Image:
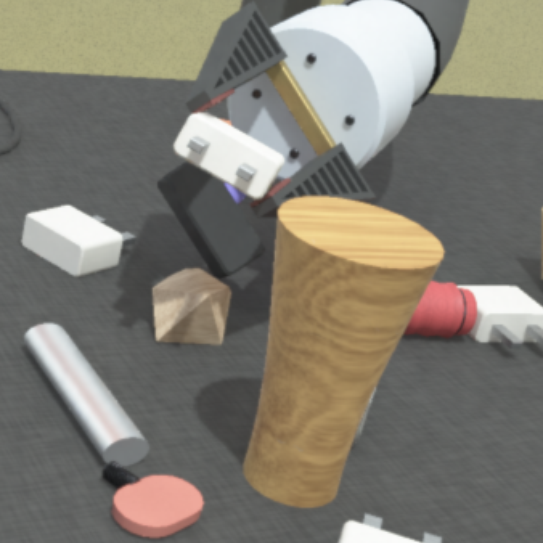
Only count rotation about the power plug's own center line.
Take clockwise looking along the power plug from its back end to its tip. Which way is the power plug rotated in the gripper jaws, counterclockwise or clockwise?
Clockwise
